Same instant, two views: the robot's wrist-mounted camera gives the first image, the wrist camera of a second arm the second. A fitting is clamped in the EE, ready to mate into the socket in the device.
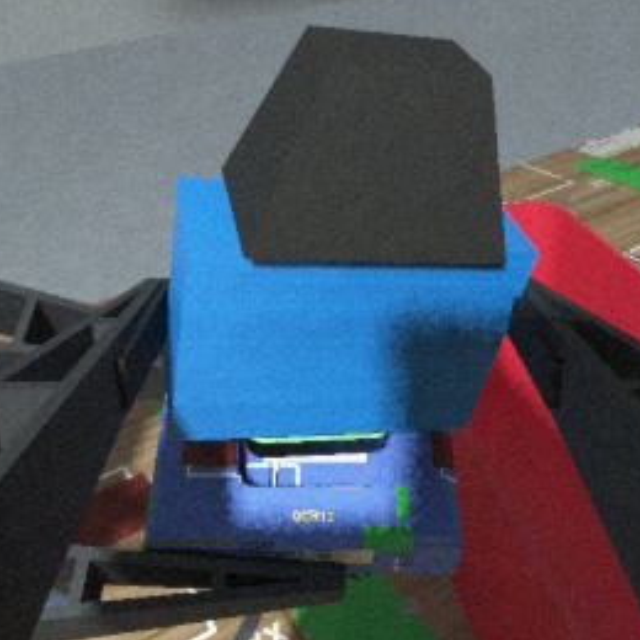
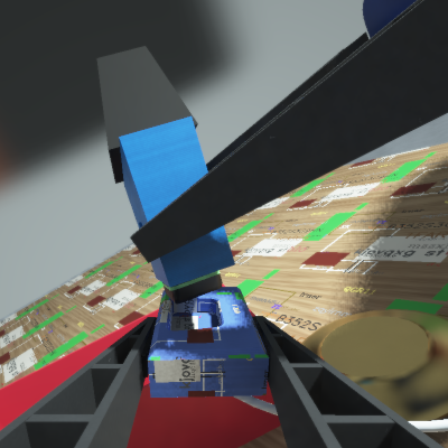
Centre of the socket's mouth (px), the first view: (308, 441)
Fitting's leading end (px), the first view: (307, 422)
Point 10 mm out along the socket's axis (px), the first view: (307, 418)
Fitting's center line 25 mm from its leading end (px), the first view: (330, 327)
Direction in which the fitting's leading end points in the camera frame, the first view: [-0.16, 0.81, 0.56]
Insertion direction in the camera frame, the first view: [0.04, 0.63, 0.78]
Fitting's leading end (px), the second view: (193, 292)
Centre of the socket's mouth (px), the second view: (194, 310)
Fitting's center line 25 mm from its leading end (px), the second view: (172, 227)
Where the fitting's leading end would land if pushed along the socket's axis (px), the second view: (193, 310)
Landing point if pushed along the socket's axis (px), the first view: (308, 439)
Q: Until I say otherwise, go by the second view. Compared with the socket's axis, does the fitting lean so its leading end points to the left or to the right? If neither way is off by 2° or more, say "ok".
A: Right
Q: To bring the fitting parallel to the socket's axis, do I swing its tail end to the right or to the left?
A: Right
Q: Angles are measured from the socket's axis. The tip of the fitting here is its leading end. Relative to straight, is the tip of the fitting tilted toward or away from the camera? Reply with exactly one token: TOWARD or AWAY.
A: TOWARD
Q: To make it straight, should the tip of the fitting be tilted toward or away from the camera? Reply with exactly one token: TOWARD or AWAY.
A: AWAY
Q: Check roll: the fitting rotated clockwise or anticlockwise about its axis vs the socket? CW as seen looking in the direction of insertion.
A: Anticlockwise
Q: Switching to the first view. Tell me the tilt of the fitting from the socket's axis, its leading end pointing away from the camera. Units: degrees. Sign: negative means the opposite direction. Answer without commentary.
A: -16
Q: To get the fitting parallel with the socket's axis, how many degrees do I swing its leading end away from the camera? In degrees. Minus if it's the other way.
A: 16
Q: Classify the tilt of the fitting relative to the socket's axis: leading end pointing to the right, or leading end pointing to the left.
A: Left
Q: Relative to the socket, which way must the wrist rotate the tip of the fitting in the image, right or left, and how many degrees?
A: Right, 12 degrees
